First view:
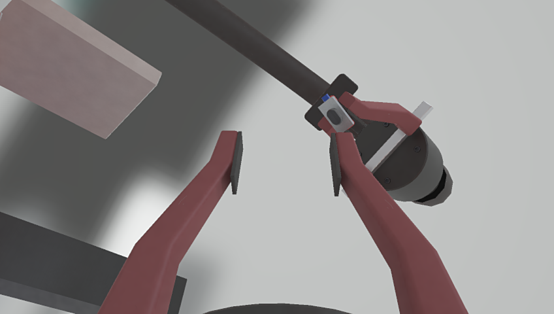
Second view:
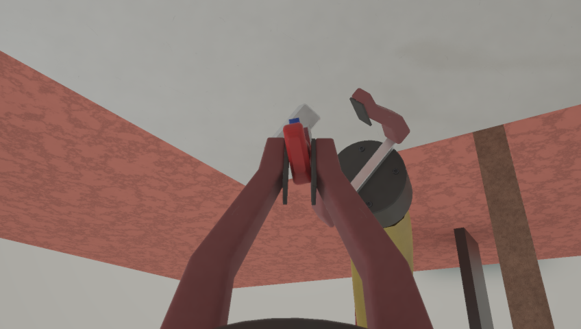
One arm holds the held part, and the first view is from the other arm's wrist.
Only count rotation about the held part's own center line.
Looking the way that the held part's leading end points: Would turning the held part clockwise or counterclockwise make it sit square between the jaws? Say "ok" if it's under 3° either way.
Clockwise
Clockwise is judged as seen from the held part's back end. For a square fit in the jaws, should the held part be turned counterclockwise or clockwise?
Clockwise
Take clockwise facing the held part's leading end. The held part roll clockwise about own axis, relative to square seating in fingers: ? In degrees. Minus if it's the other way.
12
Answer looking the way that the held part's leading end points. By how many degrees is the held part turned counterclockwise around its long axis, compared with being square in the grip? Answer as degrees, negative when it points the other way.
12
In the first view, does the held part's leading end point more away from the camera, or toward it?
Toward
